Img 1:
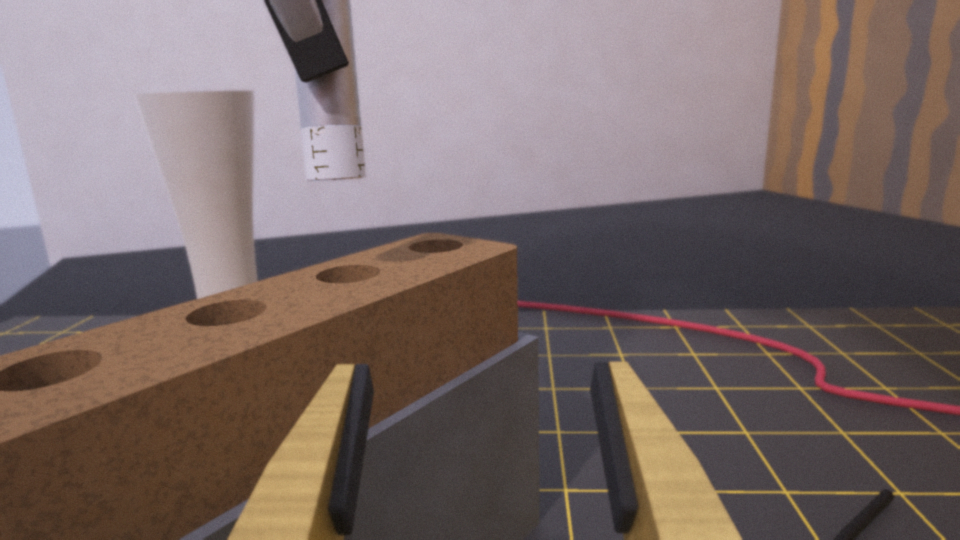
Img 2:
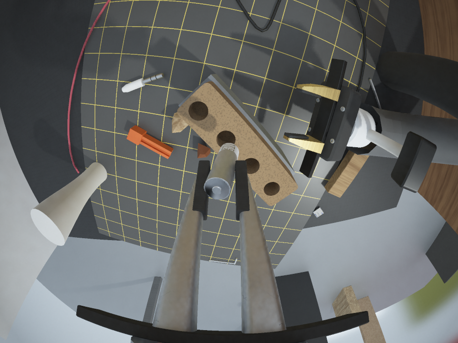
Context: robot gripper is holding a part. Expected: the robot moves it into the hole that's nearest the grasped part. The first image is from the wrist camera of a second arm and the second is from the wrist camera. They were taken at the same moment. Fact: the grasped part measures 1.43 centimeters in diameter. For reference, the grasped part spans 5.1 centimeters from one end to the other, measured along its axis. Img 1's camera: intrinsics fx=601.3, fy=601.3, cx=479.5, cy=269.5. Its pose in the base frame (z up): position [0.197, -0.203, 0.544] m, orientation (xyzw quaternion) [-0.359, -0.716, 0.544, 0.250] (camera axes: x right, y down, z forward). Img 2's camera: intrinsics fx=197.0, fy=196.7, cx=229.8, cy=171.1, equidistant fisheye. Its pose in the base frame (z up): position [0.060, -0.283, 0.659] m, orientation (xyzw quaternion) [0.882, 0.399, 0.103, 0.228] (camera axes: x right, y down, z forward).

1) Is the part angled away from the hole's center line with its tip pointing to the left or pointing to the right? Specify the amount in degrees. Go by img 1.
0°
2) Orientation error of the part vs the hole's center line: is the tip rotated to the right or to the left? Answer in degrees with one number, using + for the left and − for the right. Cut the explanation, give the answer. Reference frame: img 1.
0
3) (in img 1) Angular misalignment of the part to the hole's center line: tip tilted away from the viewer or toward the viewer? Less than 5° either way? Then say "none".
Toward
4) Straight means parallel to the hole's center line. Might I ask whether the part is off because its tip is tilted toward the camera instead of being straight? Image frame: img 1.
Yes
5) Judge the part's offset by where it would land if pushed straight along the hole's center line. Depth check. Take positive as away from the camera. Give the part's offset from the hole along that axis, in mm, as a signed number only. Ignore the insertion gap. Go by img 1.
-3
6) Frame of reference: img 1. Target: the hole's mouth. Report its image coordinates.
(348, 273)
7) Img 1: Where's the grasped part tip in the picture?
(336, 179)
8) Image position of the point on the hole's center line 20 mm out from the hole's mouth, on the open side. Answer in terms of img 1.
(340, 197)
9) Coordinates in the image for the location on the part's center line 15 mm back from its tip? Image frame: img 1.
(330, 116)
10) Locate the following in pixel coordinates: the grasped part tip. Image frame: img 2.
(229, 151)
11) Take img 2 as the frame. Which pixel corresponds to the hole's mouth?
(225, 139)
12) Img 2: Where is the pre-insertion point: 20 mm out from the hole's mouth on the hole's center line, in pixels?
(225, 148)
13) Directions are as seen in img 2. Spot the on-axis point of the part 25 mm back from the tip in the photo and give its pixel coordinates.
(224, 167)
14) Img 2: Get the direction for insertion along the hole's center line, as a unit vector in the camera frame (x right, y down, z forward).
[0.00, -0.48, 0.87]
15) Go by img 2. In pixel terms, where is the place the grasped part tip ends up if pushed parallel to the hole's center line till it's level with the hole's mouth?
(229, 140)
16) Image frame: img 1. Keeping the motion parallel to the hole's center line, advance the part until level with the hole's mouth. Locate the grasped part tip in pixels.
(346, 277)
